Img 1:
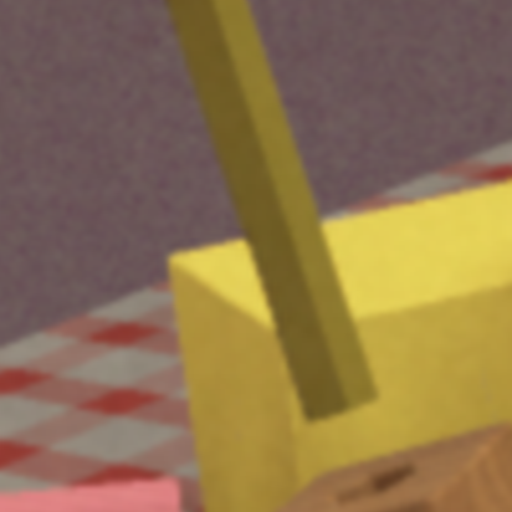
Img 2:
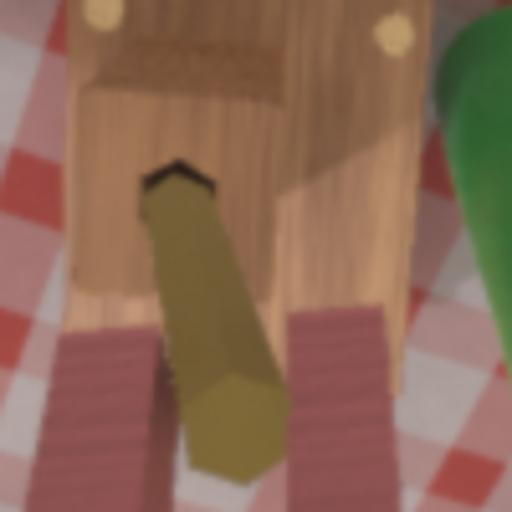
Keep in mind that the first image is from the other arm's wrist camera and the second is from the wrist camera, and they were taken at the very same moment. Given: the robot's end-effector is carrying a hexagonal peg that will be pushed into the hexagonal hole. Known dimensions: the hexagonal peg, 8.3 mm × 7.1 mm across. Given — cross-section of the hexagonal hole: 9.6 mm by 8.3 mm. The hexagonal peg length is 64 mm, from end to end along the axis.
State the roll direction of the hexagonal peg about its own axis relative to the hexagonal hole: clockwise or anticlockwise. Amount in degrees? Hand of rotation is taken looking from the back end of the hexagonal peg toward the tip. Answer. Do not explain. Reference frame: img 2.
Anticlockwise, 9°

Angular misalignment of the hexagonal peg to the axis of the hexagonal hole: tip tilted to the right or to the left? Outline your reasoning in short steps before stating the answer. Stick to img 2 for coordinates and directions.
Tip at (178, 211)
50 mm back along its center line: (220, 362)
If it were straight, that would be at (123, 361)
The difference has a component of 95.7 px to the right
At about 13.71 px/mm, that's 95.7 / 13.71 = 7.0 mm
Its back end leans asin(7.0 / 50) = 8° that way, so its tip points to the left
Final answer: Left

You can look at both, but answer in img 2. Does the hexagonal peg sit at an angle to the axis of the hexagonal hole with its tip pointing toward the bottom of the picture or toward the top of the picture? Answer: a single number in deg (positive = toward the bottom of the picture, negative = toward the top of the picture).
-1

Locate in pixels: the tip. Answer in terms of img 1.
(342, 411)

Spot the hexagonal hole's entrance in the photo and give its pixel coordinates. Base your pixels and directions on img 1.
(373, 484)

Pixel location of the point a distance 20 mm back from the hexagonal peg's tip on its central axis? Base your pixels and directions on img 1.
(279, 220)

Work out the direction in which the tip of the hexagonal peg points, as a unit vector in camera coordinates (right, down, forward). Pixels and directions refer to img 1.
[0.31, 0.94, 0.09]

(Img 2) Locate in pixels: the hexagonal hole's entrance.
(177, 199)

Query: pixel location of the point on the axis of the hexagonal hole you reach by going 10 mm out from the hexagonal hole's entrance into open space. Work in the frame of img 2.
(169, 220)

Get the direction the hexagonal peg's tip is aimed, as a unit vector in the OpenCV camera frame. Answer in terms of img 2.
[-0.28, -0.29, 0.92]

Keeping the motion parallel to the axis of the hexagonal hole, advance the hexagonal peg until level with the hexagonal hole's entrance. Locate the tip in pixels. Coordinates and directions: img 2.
(184, 196)

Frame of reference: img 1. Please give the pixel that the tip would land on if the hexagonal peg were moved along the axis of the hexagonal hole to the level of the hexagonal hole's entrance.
(372, 482)

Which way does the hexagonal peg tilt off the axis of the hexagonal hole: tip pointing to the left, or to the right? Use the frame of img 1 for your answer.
Left

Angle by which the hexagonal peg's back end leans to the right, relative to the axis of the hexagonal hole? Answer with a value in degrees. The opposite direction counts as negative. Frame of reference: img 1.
4

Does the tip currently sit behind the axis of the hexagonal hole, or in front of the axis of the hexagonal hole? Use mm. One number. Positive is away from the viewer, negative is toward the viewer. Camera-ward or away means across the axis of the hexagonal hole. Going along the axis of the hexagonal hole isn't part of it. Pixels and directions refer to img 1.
0.9
